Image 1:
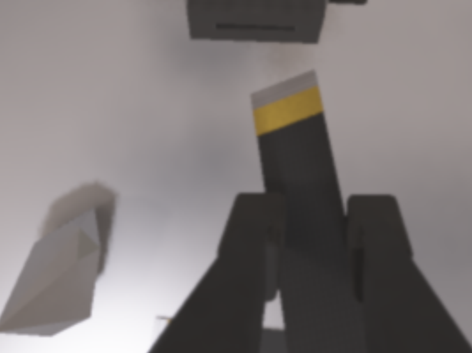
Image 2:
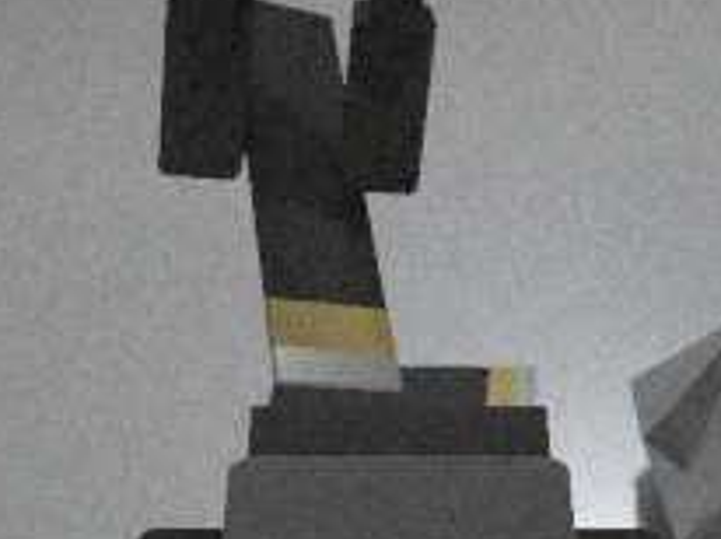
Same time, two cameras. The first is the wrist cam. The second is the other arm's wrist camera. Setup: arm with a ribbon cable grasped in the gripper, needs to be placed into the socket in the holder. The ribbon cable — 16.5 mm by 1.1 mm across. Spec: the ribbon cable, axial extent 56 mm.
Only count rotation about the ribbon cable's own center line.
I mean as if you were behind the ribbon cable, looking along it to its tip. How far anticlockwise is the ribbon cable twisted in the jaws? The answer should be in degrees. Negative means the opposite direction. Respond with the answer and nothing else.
26
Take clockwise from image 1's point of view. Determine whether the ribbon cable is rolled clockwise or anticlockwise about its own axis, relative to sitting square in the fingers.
anticlockwise
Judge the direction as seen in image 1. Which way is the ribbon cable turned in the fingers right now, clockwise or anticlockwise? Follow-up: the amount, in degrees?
26° anticlockwise
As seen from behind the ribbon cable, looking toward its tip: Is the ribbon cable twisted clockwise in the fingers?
no
